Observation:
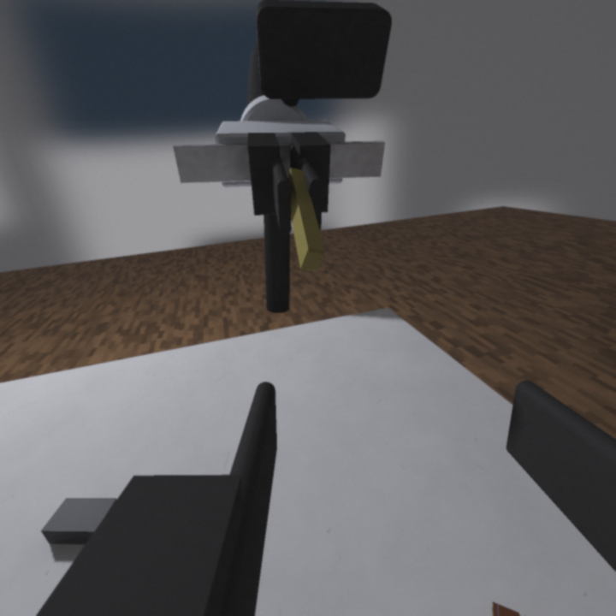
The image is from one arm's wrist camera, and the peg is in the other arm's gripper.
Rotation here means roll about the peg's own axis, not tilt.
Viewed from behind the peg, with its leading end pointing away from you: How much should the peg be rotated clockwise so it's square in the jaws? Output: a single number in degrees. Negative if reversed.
+15

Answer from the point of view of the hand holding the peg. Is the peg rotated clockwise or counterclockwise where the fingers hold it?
counterclockwise
